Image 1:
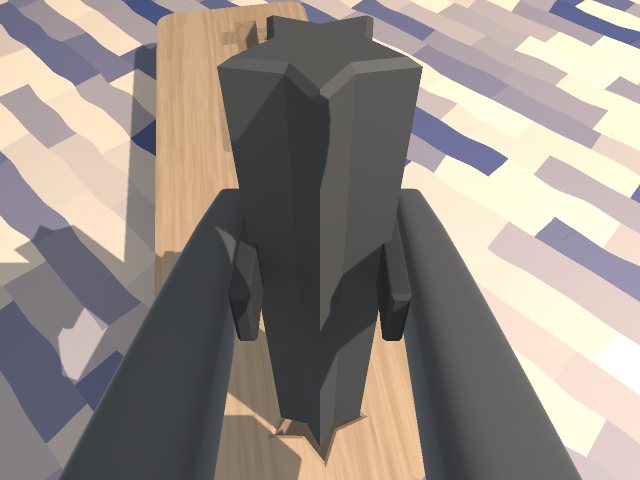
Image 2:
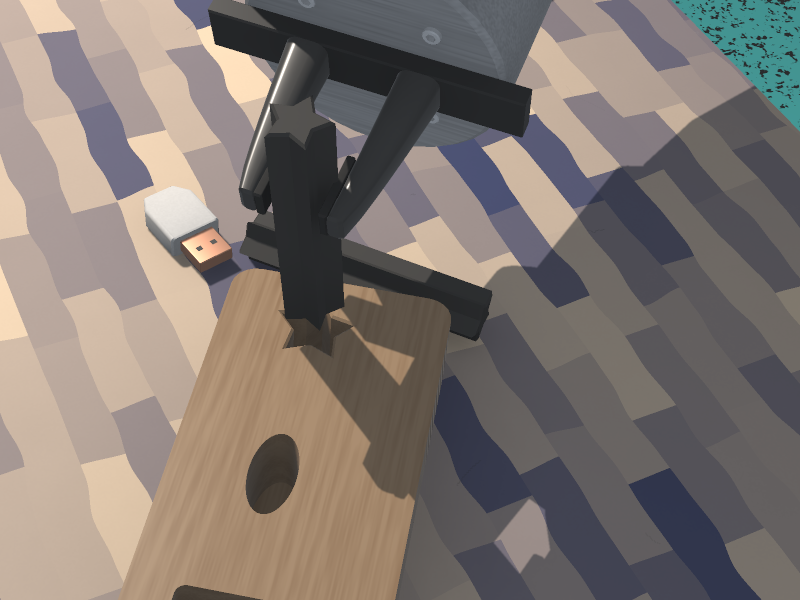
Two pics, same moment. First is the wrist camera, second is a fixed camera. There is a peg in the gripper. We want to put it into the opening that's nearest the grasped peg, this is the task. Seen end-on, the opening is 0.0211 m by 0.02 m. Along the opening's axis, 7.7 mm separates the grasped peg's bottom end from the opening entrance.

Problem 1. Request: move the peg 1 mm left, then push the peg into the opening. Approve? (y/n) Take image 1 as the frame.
No. Tilt the peg's top 9 deg down in the image, pivoting on its lower end. Roll it 11 deg counterclockwise, as seen from its top. Then make that move, and slide it straight in.

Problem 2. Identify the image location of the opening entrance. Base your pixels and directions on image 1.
(315, 410)

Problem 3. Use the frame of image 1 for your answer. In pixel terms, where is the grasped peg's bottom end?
(320, 406)

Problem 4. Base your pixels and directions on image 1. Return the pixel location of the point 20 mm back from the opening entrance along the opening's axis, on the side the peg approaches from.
(314, 388)

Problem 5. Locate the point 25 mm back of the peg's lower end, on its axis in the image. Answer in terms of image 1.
(320, 351)

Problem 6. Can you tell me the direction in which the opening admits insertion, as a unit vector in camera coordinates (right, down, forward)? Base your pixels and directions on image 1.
[0.00, 0.54, 0.84]

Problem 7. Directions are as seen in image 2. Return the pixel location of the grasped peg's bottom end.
(313, 306)

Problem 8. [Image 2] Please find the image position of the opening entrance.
(315, 327)

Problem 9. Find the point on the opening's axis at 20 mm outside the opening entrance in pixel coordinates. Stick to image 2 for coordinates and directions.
(316, 279)

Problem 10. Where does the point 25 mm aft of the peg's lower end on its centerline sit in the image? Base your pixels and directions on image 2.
(308, 255)

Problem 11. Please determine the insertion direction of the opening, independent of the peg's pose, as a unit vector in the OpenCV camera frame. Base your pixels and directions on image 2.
[-0.07, 0.67, 0.74]

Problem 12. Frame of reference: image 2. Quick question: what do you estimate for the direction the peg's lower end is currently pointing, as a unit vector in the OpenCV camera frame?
[-0.01, 0.55, 0.84]

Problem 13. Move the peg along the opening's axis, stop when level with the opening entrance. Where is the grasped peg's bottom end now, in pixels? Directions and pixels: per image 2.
(312, 324)

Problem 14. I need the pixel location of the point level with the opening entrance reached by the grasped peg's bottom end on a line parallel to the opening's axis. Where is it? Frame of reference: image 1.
(320, 413)

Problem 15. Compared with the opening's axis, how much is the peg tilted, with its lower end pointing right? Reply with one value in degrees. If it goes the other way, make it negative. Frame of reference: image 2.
4

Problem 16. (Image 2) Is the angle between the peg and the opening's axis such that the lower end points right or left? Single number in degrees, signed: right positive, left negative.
4
